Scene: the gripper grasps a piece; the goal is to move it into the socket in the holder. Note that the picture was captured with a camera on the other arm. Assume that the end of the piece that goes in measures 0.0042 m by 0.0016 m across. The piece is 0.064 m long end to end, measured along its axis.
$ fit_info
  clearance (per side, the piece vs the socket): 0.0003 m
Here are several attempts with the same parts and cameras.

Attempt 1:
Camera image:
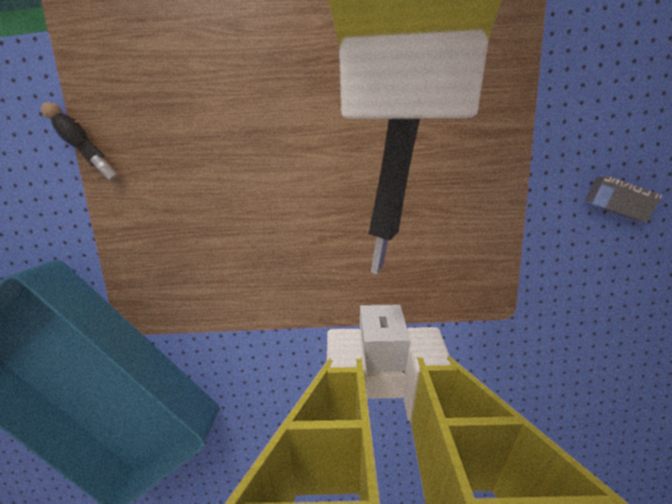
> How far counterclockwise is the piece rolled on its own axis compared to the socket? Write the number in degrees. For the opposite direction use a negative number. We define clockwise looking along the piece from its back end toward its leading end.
-30
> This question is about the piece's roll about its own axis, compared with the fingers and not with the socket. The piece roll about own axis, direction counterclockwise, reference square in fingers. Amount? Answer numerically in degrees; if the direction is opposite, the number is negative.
-16

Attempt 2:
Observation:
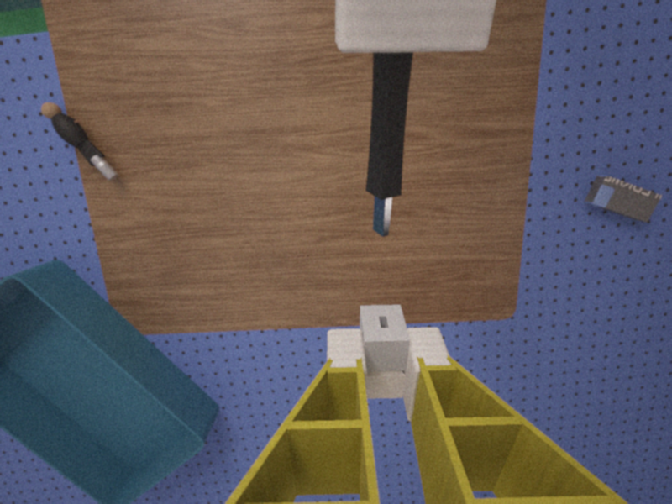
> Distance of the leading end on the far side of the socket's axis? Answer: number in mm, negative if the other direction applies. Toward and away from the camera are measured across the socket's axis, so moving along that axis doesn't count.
2
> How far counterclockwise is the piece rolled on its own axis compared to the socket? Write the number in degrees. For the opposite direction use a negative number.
29

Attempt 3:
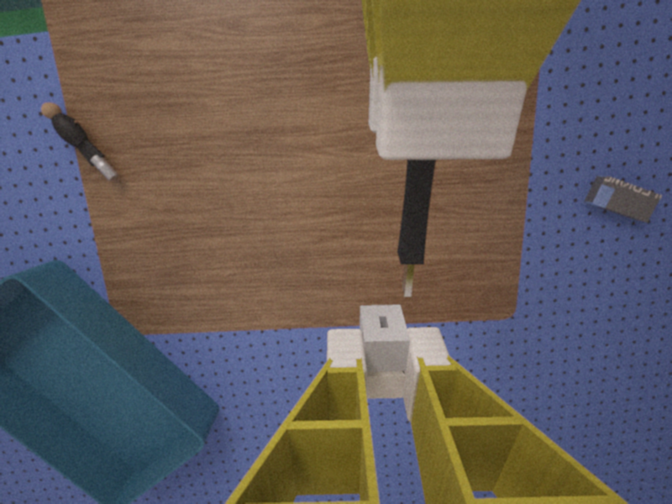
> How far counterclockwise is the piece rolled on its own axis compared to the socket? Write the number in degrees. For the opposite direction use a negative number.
-2
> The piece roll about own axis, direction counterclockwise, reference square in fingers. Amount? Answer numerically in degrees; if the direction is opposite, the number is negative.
0

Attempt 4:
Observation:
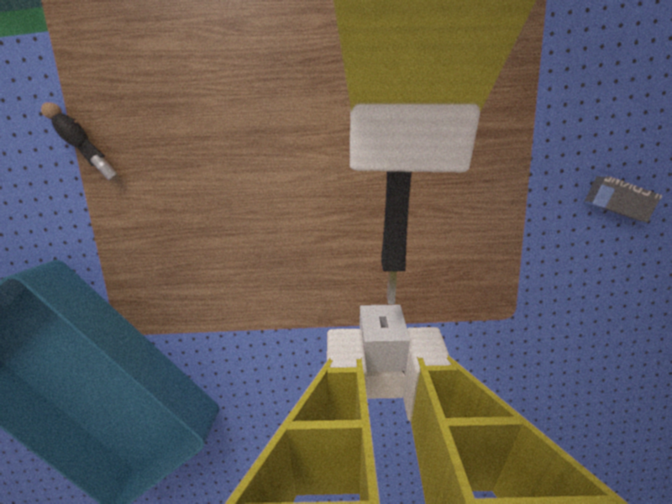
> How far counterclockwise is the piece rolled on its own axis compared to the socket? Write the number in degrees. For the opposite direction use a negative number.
-2
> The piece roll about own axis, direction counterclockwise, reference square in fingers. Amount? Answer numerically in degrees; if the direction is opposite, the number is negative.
4

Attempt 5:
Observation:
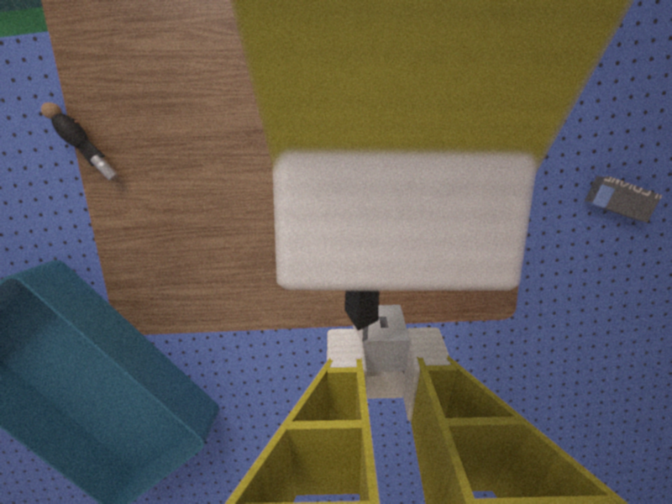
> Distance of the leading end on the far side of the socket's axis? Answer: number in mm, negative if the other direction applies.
-9
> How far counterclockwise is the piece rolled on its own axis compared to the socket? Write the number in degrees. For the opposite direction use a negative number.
27
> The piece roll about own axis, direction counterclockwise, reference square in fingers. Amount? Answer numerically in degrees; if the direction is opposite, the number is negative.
25

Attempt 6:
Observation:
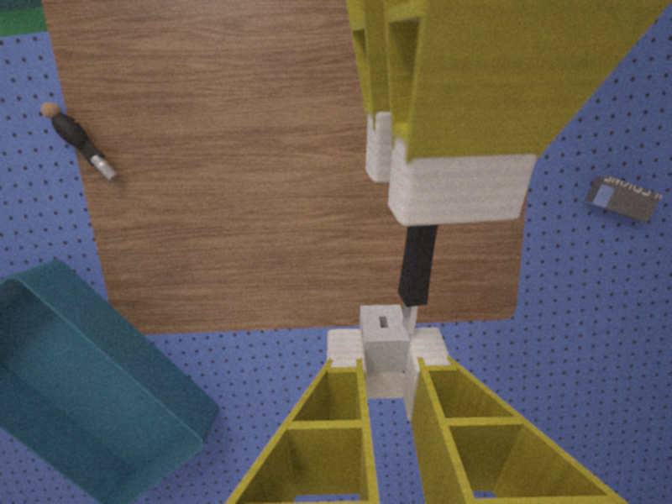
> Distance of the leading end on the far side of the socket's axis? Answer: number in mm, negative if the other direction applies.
-2
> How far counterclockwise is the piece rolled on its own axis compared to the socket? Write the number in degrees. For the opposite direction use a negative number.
10
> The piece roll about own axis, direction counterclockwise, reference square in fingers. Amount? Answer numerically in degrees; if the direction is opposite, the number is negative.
4

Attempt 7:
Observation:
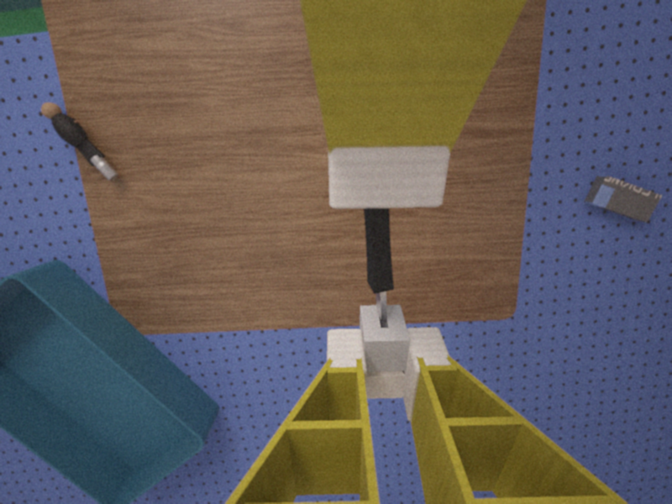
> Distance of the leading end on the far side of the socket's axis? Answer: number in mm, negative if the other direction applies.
2
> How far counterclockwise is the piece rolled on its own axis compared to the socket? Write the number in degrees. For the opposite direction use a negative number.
11
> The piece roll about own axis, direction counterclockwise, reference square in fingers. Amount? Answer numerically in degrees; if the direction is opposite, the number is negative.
11

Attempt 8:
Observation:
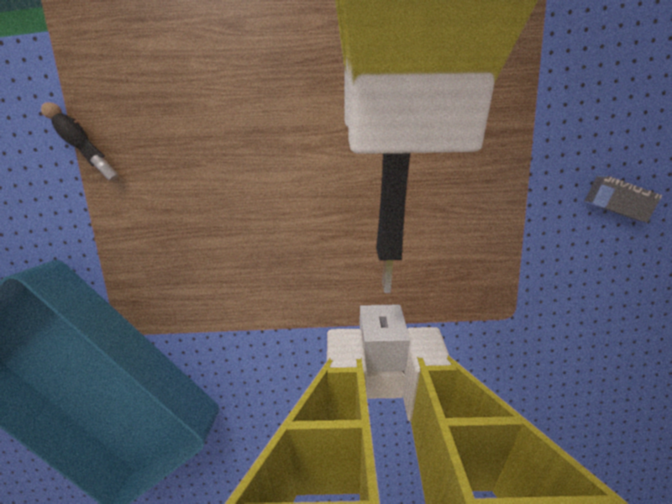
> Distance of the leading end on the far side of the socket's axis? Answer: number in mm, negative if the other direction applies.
0
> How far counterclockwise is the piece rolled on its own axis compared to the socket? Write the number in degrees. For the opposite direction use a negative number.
0
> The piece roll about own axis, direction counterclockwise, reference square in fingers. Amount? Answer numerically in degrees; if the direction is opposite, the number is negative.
0
